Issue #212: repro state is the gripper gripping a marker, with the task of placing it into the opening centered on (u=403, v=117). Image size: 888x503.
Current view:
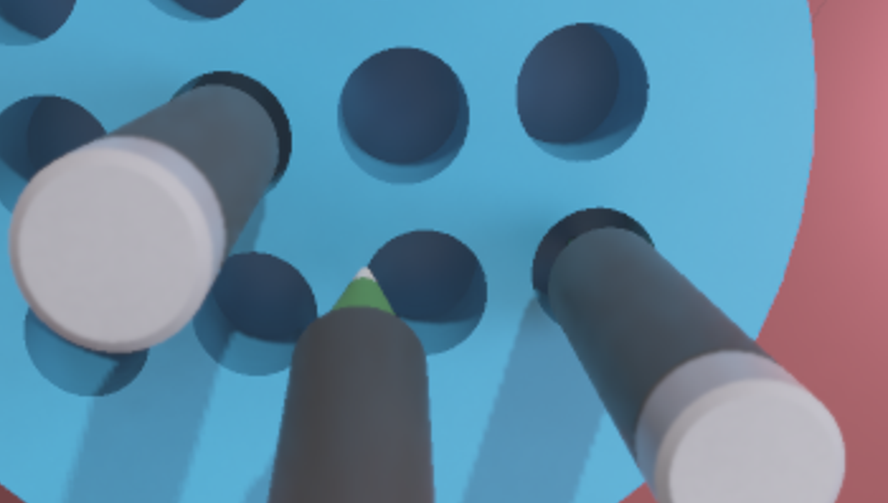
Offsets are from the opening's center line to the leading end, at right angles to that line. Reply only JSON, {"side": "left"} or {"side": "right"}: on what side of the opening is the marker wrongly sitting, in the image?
{"side": "left"}
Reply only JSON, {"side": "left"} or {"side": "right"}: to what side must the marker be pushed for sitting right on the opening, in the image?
{"side": "right"}
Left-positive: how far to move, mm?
-5 mm
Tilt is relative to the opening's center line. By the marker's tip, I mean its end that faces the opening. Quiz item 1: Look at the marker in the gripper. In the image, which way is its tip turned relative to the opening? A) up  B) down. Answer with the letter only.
A
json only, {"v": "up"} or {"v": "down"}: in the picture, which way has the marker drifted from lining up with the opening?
{"v": "down"}
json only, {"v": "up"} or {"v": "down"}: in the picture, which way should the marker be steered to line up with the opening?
{"v": "up"}
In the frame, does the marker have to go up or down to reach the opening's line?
It has to go up in the frame.
